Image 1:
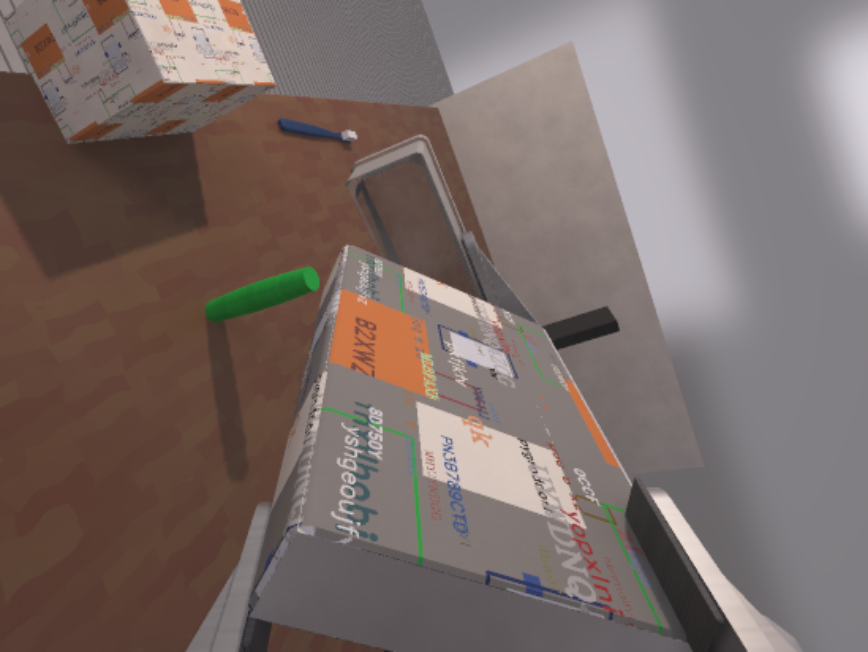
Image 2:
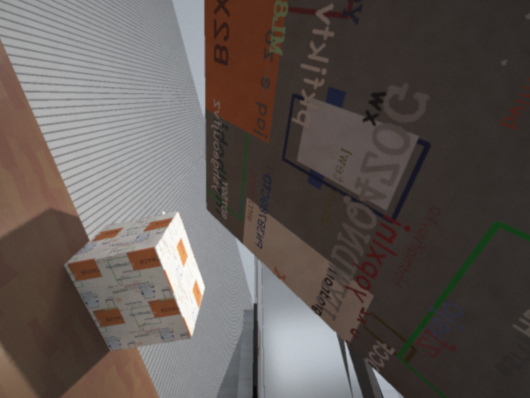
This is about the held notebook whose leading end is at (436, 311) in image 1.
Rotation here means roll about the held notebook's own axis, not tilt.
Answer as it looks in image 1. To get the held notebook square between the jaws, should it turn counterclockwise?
yes

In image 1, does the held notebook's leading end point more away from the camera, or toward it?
away

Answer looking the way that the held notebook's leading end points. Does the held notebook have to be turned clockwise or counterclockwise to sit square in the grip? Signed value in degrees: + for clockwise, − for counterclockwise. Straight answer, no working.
-26.0

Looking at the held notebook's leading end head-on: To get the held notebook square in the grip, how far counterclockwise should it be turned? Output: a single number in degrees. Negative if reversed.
-26.0

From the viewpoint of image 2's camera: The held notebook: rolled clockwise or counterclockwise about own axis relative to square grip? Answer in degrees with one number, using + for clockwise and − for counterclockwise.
26.0
